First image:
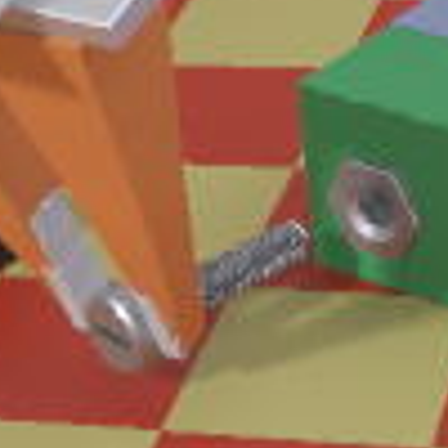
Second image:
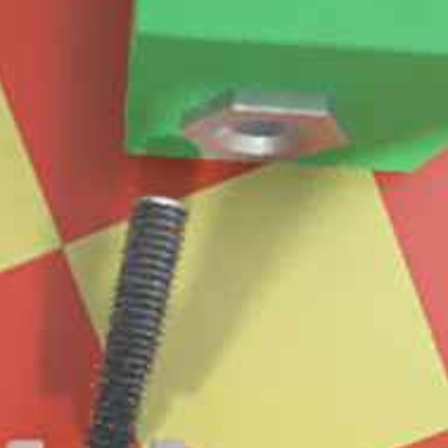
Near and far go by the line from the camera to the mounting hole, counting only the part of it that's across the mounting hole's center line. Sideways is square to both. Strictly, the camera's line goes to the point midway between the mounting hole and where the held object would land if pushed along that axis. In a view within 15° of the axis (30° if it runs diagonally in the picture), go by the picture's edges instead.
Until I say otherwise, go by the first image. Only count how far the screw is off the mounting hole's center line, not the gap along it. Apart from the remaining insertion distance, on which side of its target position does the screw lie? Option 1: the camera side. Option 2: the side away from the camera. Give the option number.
2
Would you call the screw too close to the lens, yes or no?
No
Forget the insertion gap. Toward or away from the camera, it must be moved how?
Toward the camera
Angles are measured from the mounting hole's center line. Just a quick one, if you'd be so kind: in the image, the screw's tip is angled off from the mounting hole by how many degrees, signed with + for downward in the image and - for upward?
+6°
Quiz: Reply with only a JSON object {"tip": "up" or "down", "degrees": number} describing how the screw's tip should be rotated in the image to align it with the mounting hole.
{"tip": "up", "degrees": 6}
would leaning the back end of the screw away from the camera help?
no
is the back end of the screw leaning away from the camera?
yes
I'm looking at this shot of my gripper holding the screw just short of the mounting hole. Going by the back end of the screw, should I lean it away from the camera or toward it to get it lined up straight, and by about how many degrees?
Toward the camera, 6°
